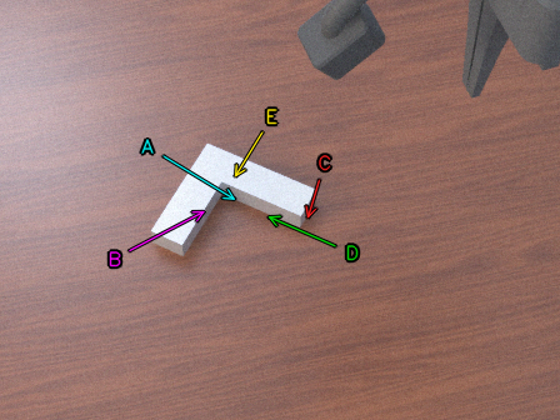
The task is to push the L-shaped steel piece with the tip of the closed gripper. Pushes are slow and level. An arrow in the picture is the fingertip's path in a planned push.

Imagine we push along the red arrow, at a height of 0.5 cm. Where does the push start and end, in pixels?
From (319, 180) to (308, 217)

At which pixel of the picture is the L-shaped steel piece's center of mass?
(227, 195)

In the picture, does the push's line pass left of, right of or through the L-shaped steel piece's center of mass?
Right of it

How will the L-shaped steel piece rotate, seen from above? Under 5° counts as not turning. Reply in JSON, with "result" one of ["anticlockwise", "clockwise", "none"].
{"result": "clockwise"}
